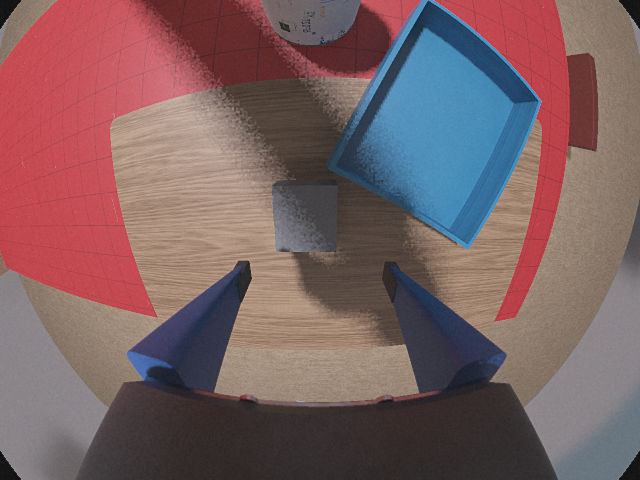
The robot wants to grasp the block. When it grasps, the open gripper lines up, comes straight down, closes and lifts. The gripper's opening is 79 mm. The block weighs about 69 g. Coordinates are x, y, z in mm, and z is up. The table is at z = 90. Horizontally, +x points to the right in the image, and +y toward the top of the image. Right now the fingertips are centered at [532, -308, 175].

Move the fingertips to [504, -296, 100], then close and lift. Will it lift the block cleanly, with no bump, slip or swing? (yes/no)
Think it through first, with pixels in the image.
Open fingertips: [240, 214] and [330, 213]
Their height above the table: 10 mm
Way in: a finger hits the block at [332, 213].
Answer: no
